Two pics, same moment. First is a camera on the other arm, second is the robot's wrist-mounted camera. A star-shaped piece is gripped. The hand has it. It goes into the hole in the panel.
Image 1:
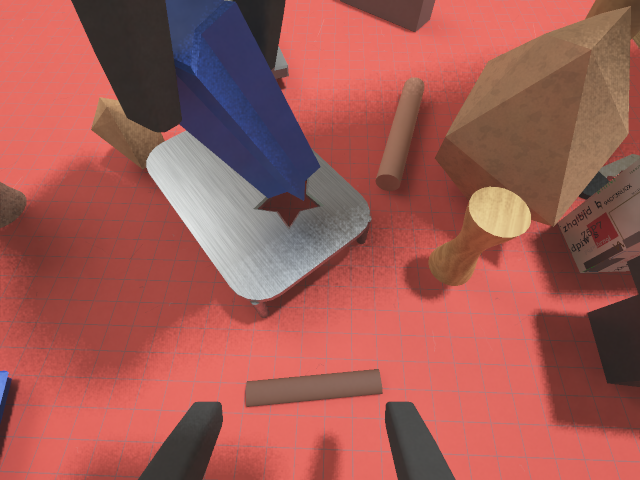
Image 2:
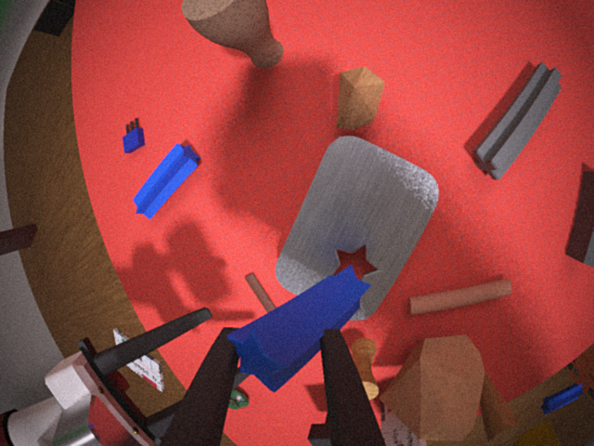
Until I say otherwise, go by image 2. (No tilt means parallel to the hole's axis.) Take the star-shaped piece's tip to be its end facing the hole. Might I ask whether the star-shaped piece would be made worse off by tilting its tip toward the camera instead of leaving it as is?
No
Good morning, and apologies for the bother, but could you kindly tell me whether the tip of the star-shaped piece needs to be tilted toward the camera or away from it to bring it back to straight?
Toward
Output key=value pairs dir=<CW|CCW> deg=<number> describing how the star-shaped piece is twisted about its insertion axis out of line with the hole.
dir=CCW deg=23
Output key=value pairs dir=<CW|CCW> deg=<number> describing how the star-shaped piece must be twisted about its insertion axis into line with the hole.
dir=CW deg=23
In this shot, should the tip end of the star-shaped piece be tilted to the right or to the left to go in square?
It should be tilted to the left.
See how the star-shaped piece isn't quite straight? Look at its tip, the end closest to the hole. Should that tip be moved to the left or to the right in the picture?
Left
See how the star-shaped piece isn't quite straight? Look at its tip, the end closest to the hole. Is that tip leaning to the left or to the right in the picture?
Right
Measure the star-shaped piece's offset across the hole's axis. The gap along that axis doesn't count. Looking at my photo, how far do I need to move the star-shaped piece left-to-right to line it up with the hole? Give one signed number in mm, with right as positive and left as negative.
+2 mm
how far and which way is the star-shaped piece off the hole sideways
2 mm left
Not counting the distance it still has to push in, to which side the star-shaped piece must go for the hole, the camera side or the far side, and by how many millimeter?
To the camera side, 4 mm.
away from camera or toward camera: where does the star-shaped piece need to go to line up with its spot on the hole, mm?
toward camera, 4 mm
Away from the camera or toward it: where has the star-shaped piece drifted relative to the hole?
Away from it
